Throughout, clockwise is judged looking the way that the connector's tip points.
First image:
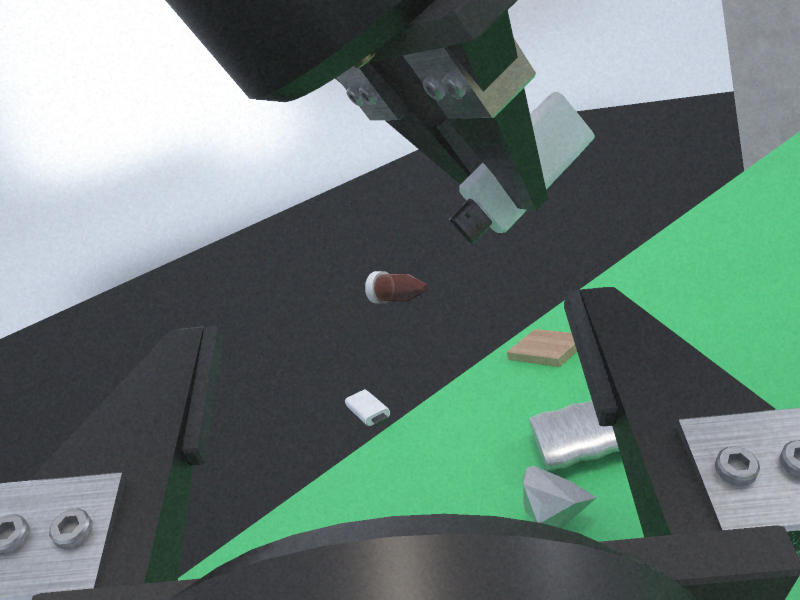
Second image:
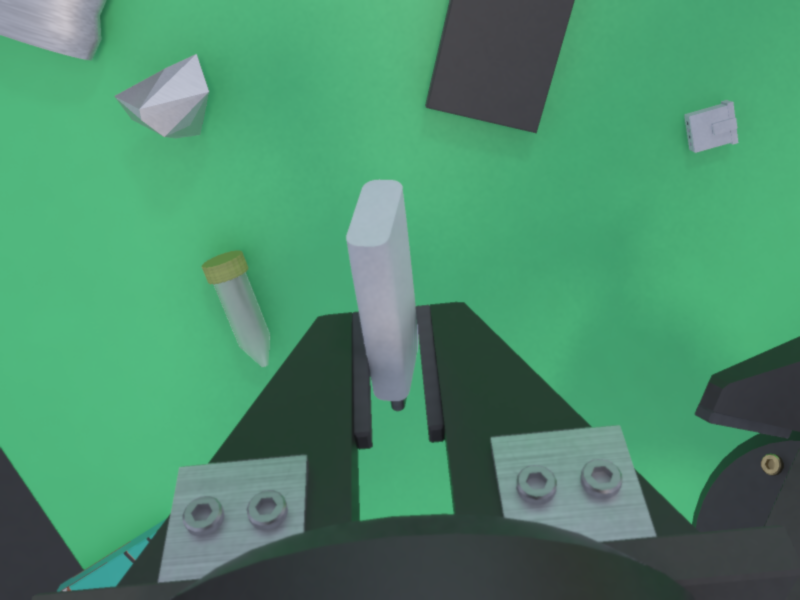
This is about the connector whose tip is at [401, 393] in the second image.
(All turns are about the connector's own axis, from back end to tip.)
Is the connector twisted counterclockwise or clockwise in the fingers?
Clockwise
